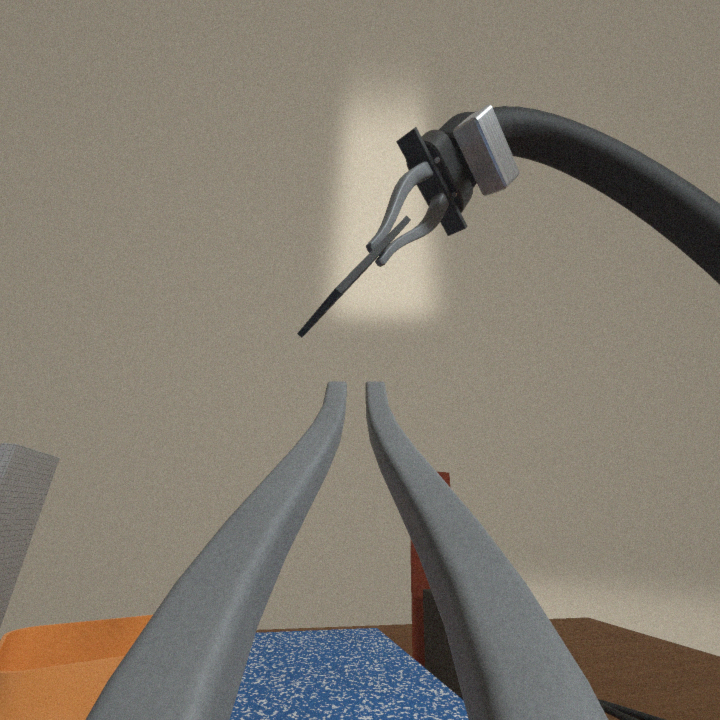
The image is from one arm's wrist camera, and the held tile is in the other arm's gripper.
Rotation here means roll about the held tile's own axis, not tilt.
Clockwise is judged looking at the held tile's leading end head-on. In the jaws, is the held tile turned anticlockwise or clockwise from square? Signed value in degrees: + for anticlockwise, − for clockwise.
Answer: 18
